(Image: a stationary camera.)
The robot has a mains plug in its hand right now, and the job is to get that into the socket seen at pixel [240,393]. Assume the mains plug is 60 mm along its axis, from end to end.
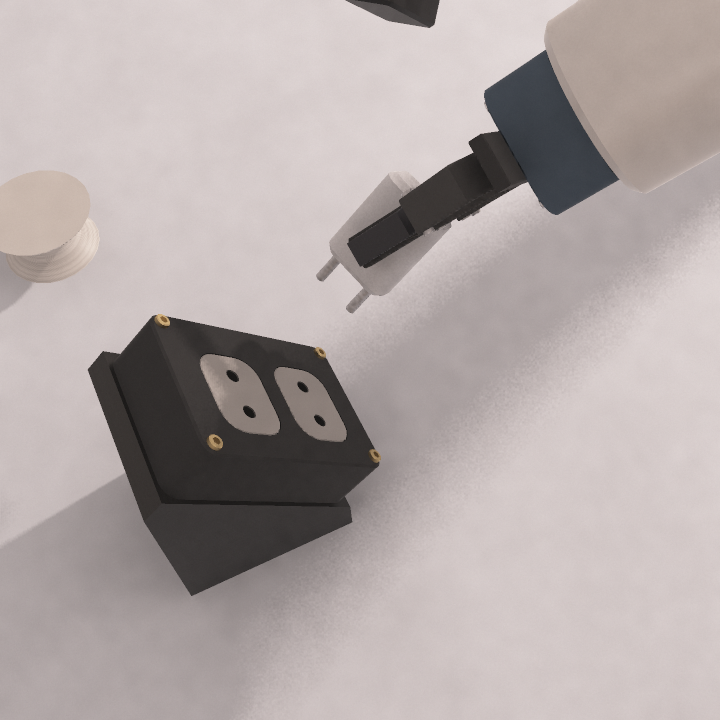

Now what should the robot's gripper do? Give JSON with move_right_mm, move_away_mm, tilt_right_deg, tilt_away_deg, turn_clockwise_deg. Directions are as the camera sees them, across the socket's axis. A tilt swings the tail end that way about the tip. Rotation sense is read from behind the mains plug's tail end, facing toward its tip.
{"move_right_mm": 0.5, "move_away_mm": -42.0, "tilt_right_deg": 1, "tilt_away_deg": 1, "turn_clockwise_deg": 27}

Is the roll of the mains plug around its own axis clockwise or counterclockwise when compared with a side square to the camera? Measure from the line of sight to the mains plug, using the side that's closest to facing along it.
clockwise
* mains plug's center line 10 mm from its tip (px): (348, 278)
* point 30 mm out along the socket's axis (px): (285, 347)
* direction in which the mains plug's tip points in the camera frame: [-0.62, 0.64, 0.45]
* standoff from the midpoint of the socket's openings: 43 mm
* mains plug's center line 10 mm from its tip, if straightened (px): (349, 278)
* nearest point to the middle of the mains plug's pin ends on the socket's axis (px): (305, 326)
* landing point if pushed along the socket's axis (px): (274, 357)
